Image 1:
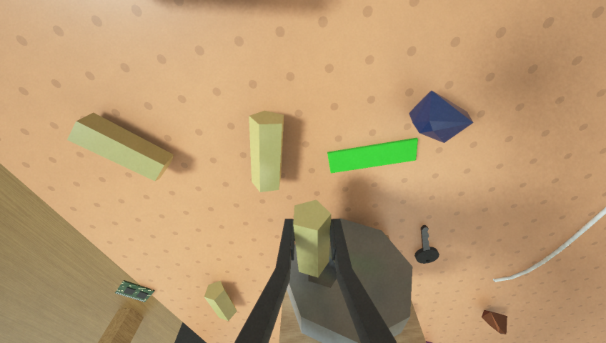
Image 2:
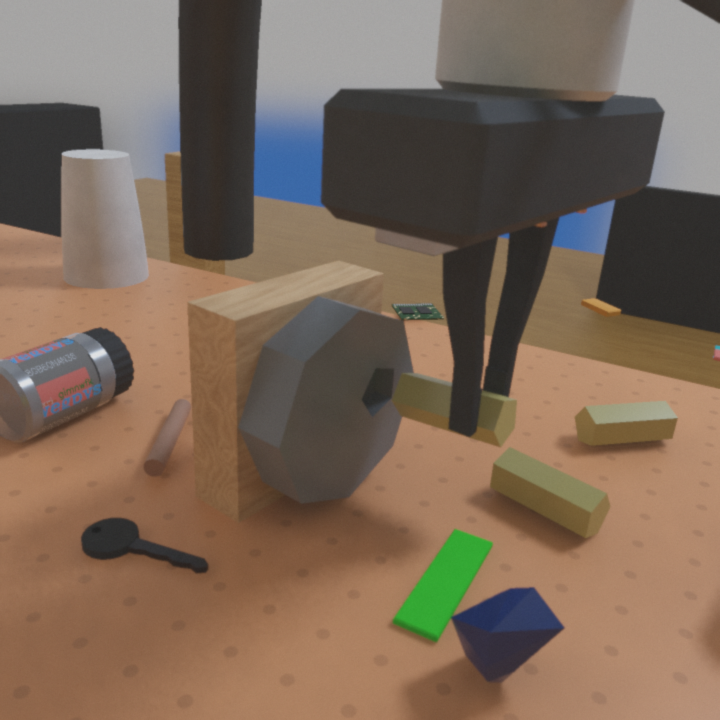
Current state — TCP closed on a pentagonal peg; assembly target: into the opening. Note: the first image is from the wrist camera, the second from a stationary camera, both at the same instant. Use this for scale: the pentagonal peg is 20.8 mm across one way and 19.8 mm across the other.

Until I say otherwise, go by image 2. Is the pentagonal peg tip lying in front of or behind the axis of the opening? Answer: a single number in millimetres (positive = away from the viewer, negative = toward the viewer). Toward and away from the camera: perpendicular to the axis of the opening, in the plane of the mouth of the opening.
6.9
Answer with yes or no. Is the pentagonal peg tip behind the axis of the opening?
yes
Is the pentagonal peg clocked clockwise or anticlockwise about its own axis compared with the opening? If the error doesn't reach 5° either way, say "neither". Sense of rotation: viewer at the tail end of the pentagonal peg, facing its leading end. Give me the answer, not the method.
neither
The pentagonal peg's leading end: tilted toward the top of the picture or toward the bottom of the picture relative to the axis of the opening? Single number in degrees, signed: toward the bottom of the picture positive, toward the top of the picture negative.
5
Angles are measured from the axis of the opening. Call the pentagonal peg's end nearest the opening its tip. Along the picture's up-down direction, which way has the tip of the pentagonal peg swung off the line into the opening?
Downward
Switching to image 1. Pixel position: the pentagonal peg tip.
(312, 262)
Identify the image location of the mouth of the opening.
(323, 270)
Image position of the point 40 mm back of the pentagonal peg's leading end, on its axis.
(310, 224)
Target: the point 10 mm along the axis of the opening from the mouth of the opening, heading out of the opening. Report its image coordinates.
(324, 261)
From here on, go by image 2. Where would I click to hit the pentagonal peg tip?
(405, 392)
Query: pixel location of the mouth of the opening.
(379, 390)
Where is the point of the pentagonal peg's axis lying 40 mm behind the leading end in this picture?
(486, 415)
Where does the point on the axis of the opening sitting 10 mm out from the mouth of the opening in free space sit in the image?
(397, 397)
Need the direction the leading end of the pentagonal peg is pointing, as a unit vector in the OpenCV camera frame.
[-0.80, -0.21, 0.56]
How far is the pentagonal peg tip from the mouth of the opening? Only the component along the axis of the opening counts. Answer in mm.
8.9 mm
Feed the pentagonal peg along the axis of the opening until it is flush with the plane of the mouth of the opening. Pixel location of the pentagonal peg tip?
(389, 386)
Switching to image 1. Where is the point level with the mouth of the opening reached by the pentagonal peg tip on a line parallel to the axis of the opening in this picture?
(312, 269)
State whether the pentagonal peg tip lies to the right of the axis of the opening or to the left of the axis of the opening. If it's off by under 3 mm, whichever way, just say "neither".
left
